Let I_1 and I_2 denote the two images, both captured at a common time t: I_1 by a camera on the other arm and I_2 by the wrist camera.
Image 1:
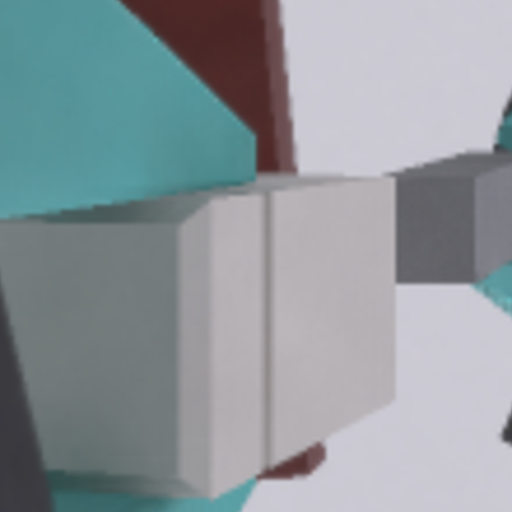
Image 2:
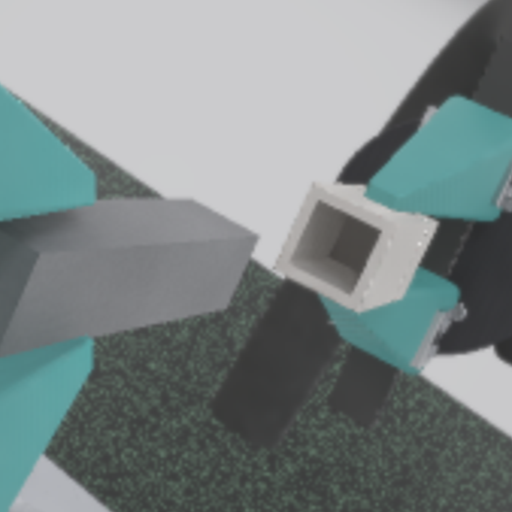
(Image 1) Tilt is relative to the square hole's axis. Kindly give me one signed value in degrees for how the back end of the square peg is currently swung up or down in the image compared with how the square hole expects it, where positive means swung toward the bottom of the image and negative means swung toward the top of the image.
-2.3°
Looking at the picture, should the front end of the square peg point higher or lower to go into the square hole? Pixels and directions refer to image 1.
higher
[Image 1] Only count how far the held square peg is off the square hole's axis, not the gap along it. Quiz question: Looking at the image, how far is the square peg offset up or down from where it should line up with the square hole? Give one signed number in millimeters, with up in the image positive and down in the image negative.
+2 mm
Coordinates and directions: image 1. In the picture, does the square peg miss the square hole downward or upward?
It misses upward in the picture.
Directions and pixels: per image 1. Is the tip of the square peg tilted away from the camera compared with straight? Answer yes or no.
no
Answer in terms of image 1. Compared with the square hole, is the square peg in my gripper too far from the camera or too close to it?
It's too far from the camera.
